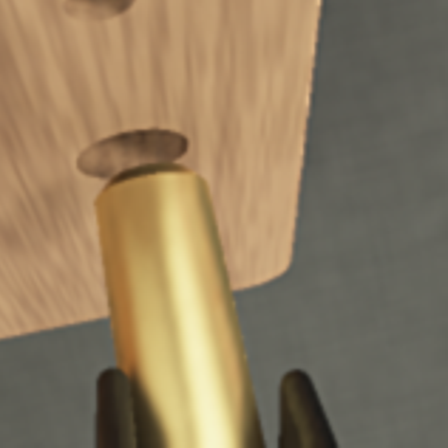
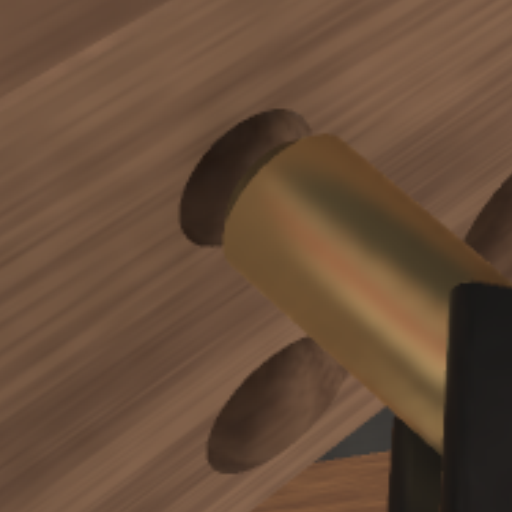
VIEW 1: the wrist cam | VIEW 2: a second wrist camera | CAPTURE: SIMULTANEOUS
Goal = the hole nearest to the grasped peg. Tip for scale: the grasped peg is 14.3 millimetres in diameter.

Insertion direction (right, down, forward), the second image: [-0.71, -0.64, 0.30]
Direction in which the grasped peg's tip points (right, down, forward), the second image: [-0.73, -0.63, 0.27]
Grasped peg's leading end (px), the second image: (272, 190)
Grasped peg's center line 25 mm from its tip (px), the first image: (190, 414)
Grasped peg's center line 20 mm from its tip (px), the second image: (438, 334)
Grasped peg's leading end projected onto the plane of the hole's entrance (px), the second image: (247, 168)
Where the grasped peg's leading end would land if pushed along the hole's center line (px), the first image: (143, 153)
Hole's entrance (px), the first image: (132, 154)

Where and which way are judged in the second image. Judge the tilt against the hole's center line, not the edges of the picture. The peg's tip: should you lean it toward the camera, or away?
away

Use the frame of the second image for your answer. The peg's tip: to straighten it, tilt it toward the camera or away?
Away, by 2°.
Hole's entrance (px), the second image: (247, 179)
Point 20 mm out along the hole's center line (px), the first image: (166, 329)
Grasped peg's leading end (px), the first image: (148, 178)
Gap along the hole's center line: 3 mm
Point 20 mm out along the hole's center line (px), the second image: (404, 321)

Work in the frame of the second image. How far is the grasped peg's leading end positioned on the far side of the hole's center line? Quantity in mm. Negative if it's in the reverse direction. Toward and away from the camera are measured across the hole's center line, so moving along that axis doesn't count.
-1

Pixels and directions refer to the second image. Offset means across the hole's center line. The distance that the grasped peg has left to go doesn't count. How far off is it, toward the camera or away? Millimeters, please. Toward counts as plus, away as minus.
+1 mm

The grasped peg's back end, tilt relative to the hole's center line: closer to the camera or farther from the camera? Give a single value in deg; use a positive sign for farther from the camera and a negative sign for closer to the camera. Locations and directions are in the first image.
2

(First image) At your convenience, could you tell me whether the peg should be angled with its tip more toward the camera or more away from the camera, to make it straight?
Away
